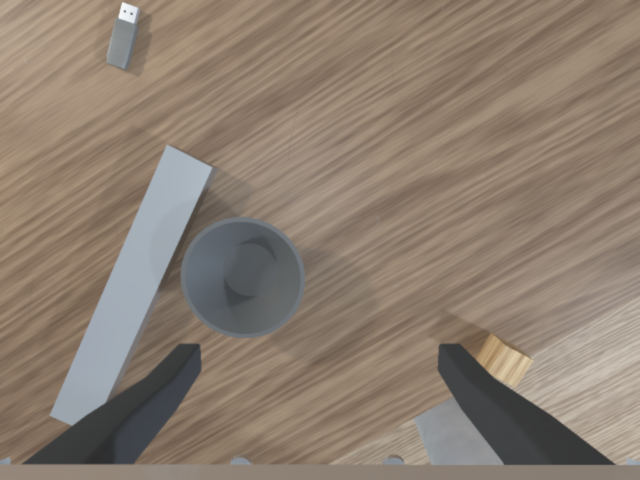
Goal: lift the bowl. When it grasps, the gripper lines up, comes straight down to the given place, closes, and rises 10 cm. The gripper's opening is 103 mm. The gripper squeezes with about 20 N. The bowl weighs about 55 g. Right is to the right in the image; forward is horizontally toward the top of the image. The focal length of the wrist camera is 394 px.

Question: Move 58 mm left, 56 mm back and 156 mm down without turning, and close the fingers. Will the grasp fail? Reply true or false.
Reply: true

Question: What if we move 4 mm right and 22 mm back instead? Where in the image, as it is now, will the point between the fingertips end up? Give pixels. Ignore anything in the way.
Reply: (329, 405)

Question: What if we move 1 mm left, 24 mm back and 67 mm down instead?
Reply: (318, 345)

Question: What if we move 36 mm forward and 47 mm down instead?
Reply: (319, 255)

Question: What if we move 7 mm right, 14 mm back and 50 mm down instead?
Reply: (333, 342)
